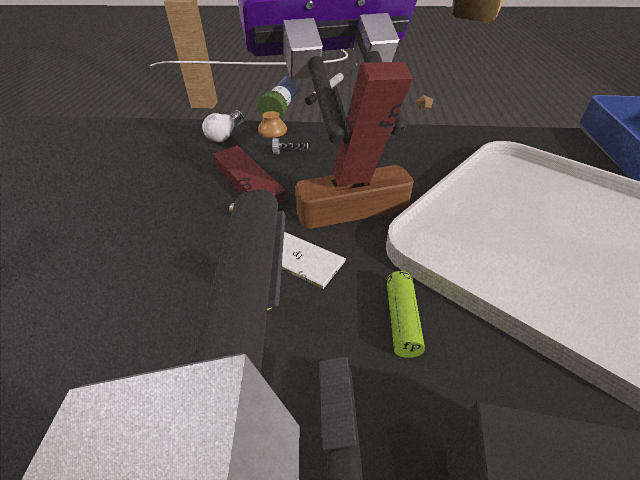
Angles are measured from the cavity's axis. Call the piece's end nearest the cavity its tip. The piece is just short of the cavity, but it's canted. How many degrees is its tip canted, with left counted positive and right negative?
+10°
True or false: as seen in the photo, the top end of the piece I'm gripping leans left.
False
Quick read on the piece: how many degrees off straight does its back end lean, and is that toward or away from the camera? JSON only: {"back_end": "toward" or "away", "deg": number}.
{"back_end": "toward", "deg": 18}
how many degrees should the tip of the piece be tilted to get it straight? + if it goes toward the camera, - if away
+18°
